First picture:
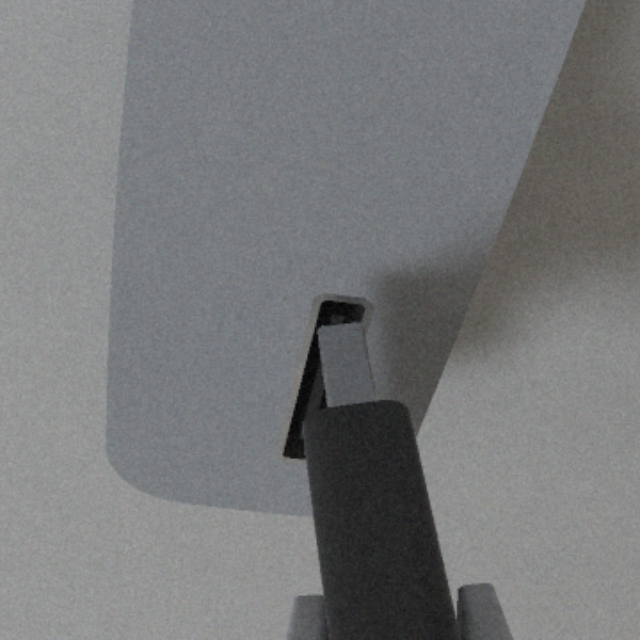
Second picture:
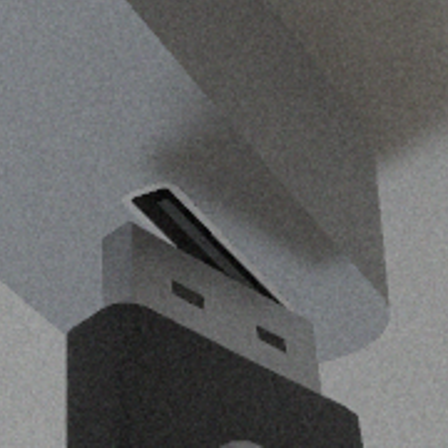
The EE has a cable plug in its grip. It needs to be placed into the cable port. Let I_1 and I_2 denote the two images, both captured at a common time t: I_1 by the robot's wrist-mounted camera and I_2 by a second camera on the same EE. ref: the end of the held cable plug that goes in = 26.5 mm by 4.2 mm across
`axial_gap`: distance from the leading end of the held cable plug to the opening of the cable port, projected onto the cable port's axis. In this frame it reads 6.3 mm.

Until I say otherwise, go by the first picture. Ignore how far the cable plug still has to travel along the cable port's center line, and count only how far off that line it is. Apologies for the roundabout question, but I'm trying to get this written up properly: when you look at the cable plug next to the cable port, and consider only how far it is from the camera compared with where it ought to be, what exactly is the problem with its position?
It's too close to the camera
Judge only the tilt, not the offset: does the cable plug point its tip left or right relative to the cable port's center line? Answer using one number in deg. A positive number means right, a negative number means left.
-5
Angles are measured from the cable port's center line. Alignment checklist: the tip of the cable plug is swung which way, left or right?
left
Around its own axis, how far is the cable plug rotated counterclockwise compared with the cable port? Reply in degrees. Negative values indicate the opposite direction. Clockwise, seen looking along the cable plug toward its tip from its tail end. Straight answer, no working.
15
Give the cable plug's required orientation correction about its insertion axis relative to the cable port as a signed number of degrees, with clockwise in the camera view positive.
15°
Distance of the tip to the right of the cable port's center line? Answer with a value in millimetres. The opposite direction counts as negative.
2.9
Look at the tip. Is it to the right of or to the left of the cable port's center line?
right
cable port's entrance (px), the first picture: [320, 388]
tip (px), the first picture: [348, 411]
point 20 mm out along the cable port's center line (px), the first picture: [323, 546]
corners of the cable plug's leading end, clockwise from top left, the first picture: [316, 325], [362, 319], [375, 481], [338, 486]
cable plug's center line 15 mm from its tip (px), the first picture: [369, 537]
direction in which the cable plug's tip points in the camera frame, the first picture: [-0.17, -0.59, 0.79]
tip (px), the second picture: [211, 283]
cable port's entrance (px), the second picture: [213, 258]
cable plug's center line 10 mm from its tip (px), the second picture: [218, 363]
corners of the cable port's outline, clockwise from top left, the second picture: [128, 198], [166, 185], [289, 311], [254, 321]
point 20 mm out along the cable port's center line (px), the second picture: [212, 421]
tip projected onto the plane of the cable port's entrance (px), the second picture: [211, 233]
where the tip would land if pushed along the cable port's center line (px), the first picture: [347, 365]
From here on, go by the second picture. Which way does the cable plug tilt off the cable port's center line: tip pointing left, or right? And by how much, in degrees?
4 degrees left
